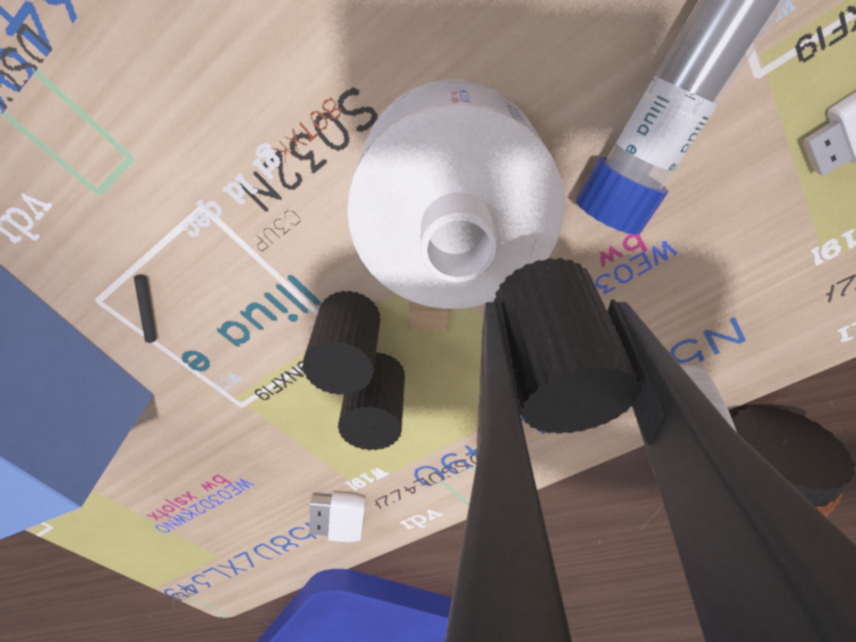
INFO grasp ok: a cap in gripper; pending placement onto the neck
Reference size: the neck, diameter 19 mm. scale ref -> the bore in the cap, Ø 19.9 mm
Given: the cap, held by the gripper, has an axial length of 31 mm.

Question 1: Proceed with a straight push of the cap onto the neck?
Not yet. Tilt the cap's back end 13.2° to the near side, pivoting on its leading end. Move the cap 17 mm left and 15 mm to the near side. Then push it straight on.
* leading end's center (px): (542, 295)
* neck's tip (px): (458, 249)
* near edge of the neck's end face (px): (449, 215)
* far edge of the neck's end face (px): (467, 281)
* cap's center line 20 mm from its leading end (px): (565, 359)
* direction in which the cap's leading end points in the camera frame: [-0.09, -0.74, 0.67]
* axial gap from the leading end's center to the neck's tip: 6 mm
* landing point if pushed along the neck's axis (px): (538, 282)
